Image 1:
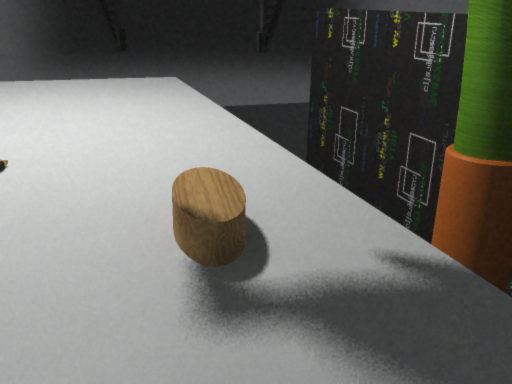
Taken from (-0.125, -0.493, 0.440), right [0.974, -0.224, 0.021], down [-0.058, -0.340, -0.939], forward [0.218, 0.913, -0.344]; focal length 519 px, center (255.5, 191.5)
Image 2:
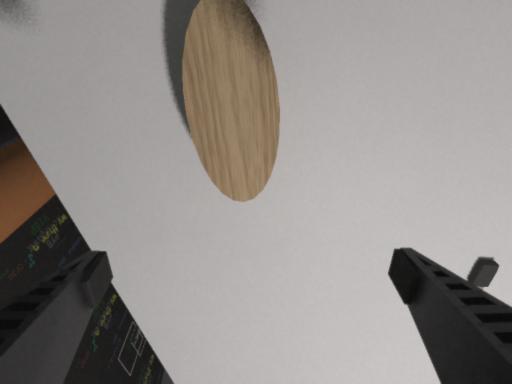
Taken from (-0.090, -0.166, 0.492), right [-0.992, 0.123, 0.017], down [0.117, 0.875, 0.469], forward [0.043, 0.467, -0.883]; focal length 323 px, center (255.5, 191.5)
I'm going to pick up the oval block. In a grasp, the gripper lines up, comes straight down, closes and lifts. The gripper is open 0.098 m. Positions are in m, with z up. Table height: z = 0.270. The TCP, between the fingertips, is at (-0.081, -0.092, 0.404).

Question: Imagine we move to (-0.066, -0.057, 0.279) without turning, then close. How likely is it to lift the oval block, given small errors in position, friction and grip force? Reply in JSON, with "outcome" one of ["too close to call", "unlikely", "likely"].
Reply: {"outcome": "unlikely"}

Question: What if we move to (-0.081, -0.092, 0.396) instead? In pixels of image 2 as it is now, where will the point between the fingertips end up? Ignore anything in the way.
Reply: (251, 249)
